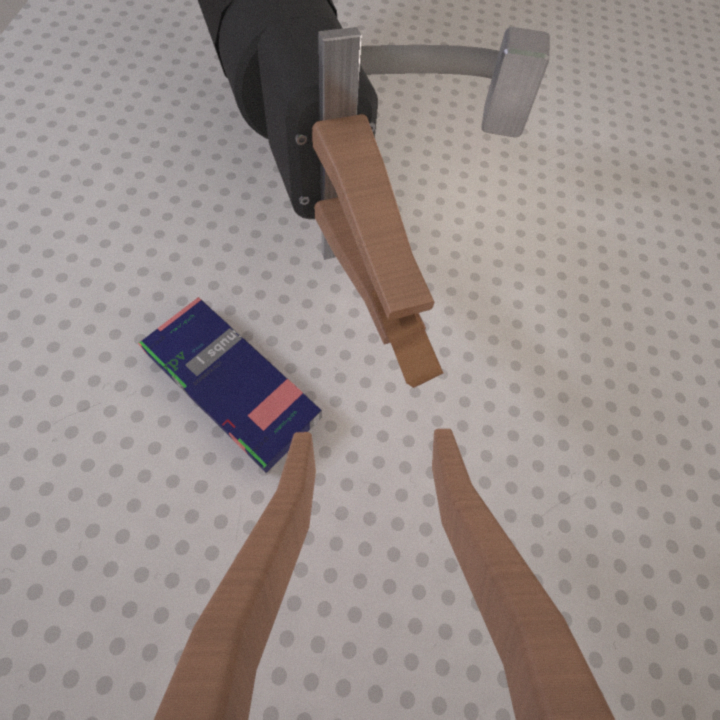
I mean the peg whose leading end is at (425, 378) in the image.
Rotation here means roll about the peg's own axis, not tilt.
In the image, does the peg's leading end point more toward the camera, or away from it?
Toward

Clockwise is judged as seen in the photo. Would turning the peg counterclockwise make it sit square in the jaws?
No
